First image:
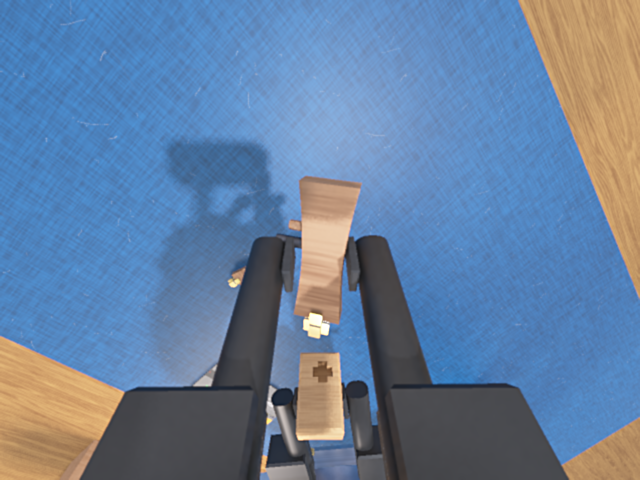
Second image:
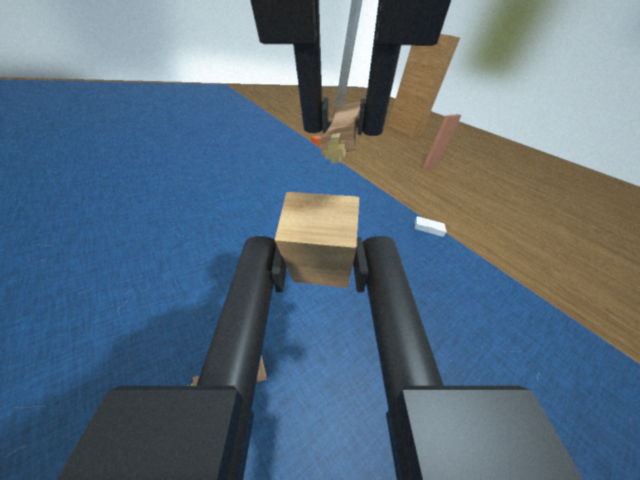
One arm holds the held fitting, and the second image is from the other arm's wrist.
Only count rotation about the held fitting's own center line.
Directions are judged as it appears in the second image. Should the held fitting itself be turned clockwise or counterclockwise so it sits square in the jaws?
Clockwise
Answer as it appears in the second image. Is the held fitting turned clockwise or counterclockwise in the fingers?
Counterclockwise
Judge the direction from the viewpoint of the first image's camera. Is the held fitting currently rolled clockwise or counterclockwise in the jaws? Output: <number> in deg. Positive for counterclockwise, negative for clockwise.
-13
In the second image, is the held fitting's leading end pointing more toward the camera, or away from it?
Toward
